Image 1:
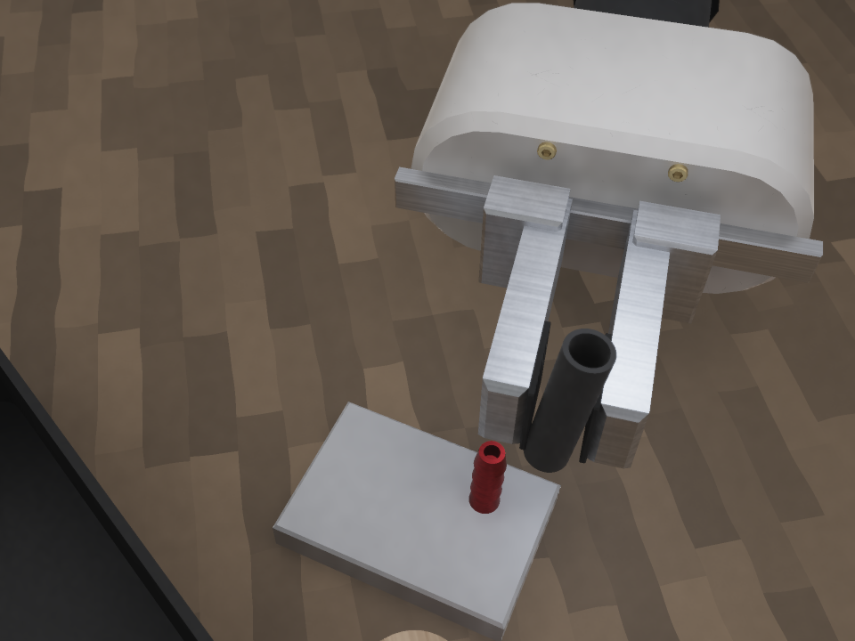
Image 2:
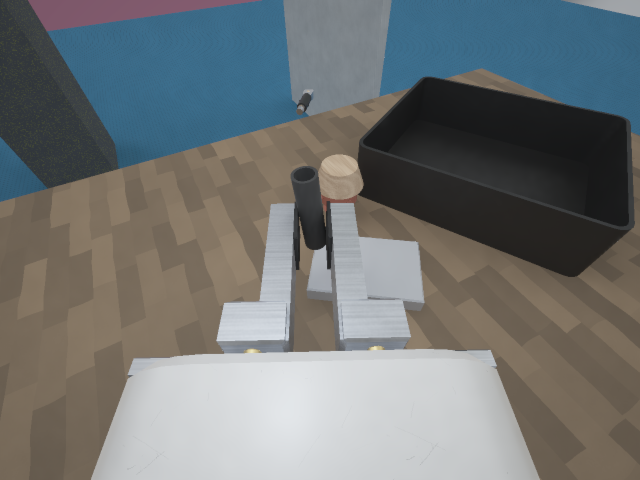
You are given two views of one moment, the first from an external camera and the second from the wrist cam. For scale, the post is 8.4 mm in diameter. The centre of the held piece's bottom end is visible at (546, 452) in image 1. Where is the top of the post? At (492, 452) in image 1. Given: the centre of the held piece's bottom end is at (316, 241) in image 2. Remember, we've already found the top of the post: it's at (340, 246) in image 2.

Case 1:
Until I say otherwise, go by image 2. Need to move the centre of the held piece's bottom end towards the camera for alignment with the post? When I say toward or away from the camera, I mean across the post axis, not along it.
no
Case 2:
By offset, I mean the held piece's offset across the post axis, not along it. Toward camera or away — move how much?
1.1 mm away from the camera.
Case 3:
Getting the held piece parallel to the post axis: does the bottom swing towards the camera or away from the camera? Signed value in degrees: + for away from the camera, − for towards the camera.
0
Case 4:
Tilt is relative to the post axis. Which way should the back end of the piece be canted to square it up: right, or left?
It should be canted right.
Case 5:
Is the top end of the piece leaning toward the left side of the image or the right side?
Left side
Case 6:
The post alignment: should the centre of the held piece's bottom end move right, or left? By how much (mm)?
12.9 mm right
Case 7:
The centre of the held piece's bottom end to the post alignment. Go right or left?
right
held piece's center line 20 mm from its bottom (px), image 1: (564, 408)
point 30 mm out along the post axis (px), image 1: (503, 383)
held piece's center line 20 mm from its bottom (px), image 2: (311, 214)
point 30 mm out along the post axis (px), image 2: (343, 204)
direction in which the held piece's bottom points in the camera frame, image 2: [0.10, 0.64, 0.76]
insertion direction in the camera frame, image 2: [0.02, 0.65, 0.76]
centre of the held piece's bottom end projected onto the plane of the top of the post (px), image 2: (316, 247)
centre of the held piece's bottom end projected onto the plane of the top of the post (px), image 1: (543, 462)
